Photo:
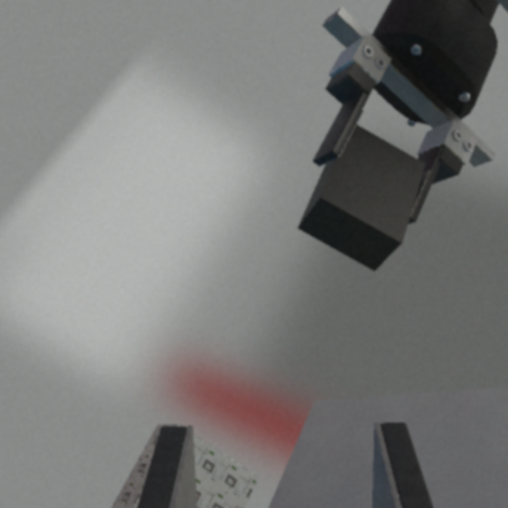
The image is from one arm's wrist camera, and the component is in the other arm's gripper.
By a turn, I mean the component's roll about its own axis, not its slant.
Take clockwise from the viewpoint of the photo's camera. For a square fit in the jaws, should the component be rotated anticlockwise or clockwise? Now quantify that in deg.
Clockwise, 16 degrees

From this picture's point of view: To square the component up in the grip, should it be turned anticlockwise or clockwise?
Clockwise

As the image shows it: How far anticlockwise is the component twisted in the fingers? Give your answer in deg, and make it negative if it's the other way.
16
